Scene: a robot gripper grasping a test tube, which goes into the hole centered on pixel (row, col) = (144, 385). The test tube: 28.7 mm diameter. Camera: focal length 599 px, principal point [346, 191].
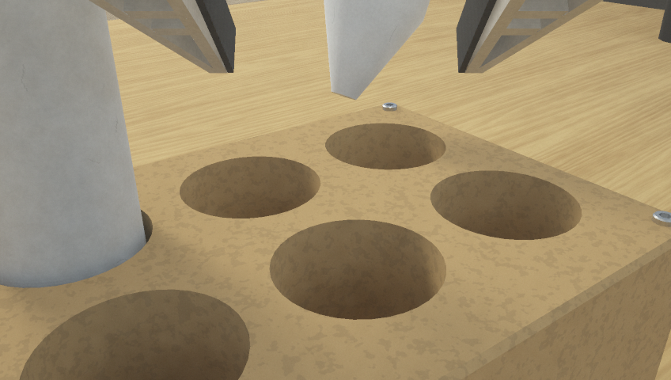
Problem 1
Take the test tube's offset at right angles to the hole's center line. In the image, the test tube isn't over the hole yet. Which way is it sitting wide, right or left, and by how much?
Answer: Left, 12 mm

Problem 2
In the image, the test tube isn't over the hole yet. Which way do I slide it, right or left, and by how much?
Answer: Right, 12 mm

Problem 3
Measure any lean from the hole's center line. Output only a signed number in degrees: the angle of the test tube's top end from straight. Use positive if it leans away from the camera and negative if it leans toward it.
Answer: 21.9

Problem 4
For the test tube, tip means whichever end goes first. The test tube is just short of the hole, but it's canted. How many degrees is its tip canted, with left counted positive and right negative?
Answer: +17.2°

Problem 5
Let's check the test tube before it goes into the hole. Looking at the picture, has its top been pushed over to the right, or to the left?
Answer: Right

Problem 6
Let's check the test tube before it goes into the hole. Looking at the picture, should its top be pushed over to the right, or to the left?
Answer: Left

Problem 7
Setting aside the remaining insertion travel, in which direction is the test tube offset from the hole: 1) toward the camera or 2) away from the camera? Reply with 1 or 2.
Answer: 2

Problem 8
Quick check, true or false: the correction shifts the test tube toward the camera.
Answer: True

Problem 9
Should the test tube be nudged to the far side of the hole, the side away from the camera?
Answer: No
